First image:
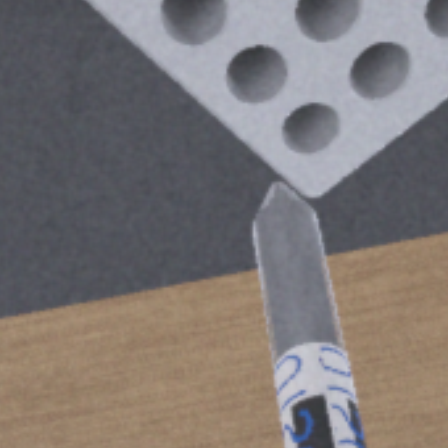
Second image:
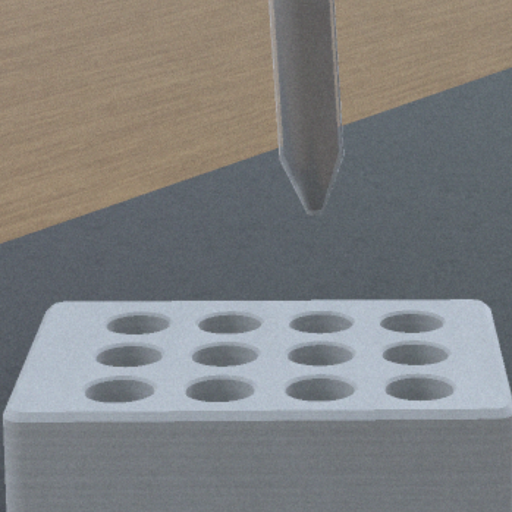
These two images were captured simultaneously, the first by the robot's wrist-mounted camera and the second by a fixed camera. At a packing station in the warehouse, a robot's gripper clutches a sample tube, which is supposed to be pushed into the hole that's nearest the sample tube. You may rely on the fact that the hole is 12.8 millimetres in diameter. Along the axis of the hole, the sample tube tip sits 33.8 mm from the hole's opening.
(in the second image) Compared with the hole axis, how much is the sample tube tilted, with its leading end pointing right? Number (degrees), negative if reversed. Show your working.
Leading end at (315, 213)
30 mm back along its center line: (304, 51)
If it were straight, that would be at (314, 50)
The difference has a component of 10.0 px left
At about 5.62 px/mm, that's 10.0 / 5.62 = 1.8 mm
Its back end leans asin(1.8 / 30) = 3° that way, so its leading end points right
So: +3
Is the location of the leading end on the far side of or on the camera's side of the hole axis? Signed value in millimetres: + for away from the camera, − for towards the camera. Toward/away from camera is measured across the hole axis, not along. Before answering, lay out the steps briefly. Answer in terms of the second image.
The second image: leading end at (315, 213), hole at (319, 387)
The first image: leading end at (277, 188), hole at (256, 77)
Let g be the gap along the axis, d the offset away from the second image's camera, and s the offset to the right in the second image
s ≈ -0.7 mm
In the second image it looks 31.3 mm out along the axis: 0.93 g + 0.36 d = 31.3
In the first image it looks -0.9 mm across the axis (right is positive): 0.88 d + 0.48 s = -0.9
Solving: g = 33.9 mm, d = -0.6 mm
So: -0.6
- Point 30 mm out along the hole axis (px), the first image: (279, 174)
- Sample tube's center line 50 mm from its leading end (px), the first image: (316, 398)
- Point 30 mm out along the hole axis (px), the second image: (319, 231)
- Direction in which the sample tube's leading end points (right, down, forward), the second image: [0.05, 0.97, 0.22]
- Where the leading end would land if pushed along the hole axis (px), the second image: (315, 389)
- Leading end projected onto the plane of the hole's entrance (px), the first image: (252, 77)
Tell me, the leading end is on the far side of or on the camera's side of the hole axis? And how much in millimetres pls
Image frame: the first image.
Camera's side, 0.3 mm
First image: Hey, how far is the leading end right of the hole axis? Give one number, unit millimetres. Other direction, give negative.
-1.0
